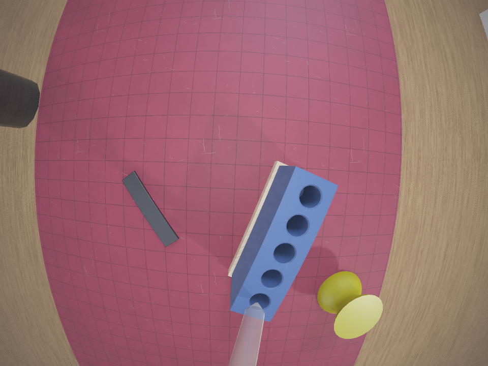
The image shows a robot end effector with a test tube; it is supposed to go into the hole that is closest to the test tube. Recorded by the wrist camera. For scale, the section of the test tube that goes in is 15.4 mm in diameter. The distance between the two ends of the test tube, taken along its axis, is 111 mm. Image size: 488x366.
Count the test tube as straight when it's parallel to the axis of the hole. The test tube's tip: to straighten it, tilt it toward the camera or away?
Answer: Toward, by 2°.

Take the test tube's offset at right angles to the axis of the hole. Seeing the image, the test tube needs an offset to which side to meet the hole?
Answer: The right

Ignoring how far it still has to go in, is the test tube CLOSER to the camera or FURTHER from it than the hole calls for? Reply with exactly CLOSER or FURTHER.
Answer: CLOSER

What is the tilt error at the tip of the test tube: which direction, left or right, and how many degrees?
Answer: Right, 11°

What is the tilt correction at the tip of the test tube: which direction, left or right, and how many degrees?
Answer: Left, 11°

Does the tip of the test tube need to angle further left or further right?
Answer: Further left
